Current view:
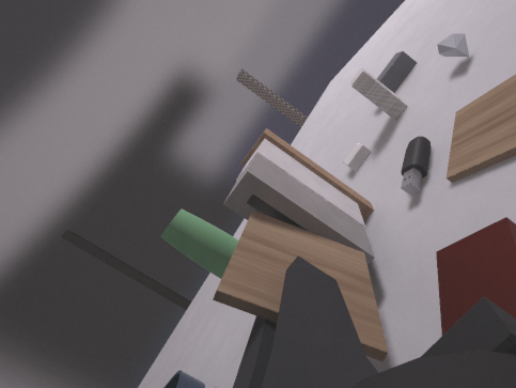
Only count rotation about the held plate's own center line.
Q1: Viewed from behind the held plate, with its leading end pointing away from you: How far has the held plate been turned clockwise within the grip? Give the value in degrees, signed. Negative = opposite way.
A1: -14.5

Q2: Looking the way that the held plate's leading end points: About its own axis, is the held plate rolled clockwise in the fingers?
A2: no

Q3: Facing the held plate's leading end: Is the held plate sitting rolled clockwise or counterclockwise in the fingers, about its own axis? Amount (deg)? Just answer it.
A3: clockwise, 14.5°
